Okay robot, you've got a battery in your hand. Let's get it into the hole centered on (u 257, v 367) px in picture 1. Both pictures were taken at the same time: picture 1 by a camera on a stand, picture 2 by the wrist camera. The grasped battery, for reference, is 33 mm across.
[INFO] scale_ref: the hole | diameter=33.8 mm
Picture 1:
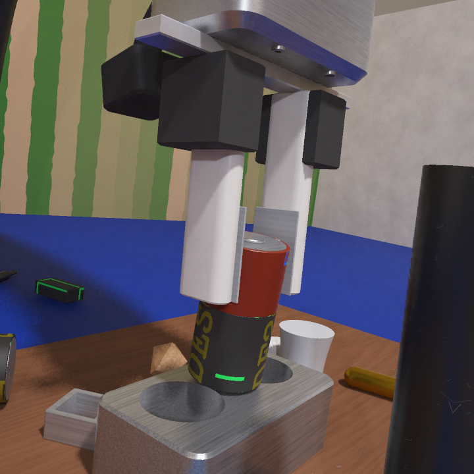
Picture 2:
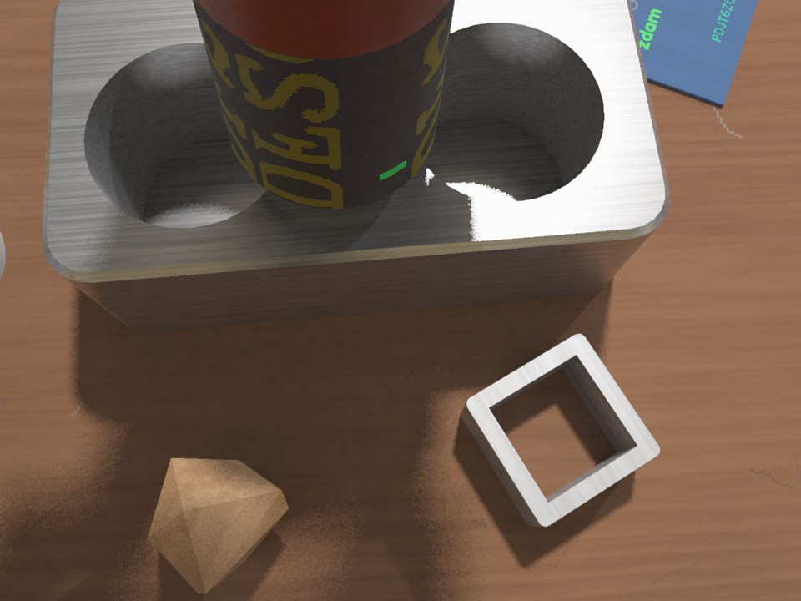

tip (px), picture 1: (224, 372)
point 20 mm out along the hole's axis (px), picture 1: (263, 327)
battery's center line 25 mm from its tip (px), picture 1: (235, 320)
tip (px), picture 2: (332, 120)
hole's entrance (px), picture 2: (188, 131)
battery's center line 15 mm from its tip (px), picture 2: (329, 55)
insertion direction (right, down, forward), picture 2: [-0.02, 0.28, 0.96]
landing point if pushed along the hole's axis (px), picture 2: (334, 130)
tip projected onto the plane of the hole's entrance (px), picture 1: (223, 379)

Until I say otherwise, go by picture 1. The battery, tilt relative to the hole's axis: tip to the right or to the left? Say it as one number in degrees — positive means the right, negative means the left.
-4

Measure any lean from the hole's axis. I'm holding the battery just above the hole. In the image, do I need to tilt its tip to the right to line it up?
Yes

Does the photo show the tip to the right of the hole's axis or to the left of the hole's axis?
left

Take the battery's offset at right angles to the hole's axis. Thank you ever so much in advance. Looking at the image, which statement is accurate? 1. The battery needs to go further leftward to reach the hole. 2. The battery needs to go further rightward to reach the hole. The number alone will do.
2

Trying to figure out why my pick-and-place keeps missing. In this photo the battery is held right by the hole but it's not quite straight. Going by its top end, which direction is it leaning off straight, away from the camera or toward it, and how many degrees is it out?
Toward the camera, 5°

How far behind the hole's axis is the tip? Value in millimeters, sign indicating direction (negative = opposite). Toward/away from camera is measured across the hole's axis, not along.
-19

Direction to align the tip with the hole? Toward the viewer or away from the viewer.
away

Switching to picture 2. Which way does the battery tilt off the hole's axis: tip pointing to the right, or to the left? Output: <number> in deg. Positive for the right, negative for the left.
-4

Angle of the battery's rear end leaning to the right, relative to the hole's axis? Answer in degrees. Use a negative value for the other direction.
4

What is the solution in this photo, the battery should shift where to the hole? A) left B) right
A

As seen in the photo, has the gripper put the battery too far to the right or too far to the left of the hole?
It has put it too far to the right.
